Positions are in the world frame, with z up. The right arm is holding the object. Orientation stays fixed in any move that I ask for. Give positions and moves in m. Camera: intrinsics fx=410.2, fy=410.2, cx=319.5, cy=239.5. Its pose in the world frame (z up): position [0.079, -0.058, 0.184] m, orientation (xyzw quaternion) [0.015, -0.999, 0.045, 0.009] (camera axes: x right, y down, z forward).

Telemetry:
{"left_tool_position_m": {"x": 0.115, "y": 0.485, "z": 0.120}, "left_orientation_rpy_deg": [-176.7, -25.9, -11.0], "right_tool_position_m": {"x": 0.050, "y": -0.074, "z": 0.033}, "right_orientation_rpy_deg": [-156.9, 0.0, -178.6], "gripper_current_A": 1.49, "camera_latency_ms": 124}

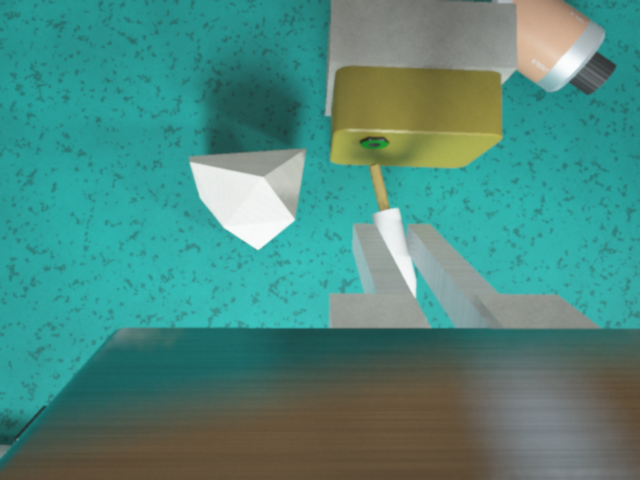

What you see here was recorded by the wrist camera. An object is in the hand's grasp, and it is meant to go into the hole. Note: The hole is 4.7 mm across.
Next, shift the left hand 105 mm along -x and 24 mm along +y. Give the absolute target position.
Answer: {"x": 0.010, "y": 0.509, "z": 0.120}
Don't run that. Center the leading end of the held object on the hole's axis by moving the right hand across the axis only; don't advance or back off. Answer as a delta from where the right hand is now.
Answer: {"x": 0.000, "y": 0.000, "z": 0.000}
